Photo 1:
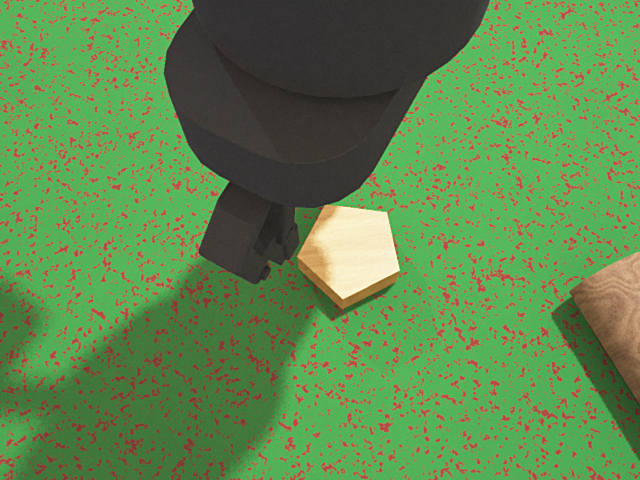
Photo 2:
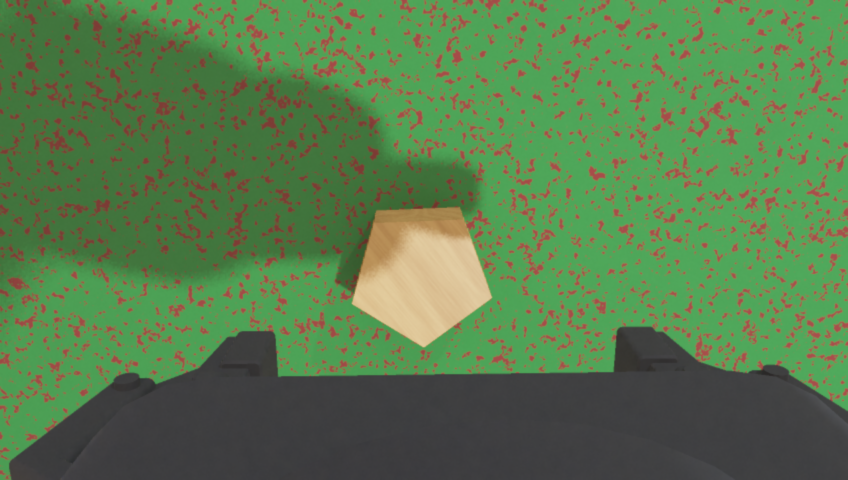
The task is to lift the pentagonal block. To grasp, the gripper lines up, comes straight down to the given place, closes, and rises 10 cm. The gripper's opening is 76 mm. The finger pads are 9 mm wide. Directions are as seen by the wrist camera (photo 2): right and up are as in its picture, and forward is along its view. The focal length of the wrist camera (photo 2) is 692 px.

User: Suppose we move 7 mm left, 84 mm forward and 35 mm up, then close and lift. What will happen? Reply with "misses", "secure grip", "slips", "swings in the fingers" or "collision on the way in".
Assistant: secure grip

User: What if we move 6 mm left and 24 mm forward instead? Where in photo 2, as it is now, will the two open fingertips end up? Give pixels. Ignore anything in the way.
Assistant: [273, 339] and [565, 335]

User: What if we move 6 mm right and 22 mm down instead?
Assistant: [302, 454] and [639, 449]

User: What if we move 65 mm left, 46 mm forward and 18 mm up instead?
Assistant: [88, 265] and [349, 263]
